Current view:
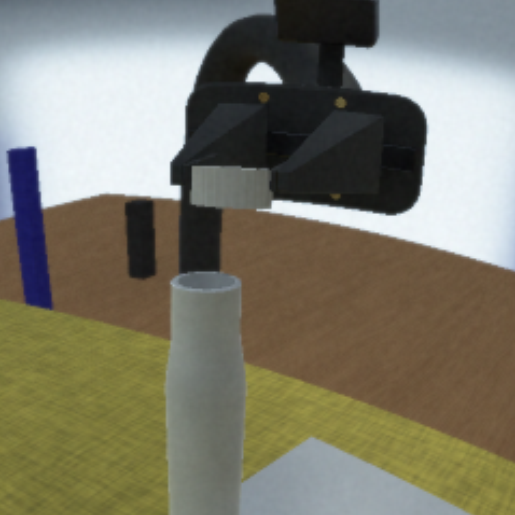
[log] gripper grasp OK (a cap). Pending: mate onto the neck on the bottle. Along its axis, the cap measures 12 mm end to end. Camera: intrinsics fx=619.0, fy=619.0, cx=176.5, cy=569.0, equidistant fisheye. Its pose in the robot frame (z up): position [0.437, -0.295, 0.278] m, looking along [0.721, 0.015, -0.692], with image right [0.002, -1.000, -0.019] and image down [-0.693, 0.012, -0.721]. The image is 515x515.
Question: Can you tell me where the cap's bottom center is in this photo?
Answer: (231, 205)
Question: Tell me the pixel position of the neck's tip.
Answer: (206, 280)
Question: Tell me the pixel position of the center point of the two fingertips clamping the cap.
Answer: (229, 177)
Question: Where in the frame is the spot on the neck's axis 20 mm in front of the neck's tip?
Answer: (206, 211)
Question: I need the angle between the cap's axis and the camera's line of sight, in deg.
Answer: 86°
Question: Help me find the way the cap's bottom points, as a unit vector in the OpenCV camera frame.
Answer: [-0.02, 0.79, 0.62]
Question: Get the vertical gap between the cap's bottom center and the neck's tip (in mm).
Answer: 17.8 mm
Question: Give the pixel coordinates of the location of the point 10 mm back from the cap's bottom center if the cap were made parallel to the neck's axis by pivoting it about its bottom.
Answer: (231, 173)
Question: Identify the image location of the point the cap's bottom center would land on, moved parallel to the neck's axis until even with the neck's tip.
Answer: (230, 260)
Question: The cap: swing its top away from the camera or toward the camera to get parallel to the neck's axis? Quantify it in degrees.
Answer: toward, 6°
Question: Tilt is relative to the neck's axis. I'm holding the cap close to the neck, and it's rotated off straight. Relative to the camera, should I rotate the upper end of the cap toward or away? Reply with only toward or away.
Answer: toward
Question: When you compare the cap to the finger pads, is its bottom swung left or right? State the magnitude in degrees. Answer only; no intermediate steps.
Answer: 0°
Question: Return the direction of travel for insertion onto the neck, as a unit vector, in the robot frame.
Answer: [0.00, 0.00, -1.00]
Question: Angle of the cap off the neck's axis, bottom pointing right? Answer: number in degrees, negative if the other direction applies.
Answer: -2
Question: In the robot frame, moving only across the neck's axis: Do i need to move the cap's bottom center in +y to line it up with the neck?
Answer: yes
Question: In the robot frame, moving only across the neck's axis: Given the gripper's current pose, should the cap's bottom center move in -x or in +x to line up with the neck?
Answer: -x
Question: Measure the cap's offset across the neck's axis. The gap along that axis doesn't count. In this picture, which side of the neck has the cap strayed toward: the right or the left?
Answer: It has strayed toward the right.
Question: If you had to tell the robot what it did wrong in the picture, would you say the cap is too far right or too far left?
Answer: I'd say it's too far right.
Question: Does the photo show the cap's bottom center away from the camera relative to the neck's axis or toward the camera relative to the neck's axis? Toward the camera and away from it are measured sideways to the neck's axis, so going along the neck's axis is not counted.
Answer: away
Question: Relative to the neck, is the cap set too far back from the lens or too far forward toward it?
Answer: Too far back from the lens, 22.7 mm.
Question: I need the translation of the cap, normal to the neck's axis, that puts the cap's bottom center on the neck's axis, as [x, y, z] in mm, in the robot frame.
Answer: [-22.3, 8.3, 0.0]
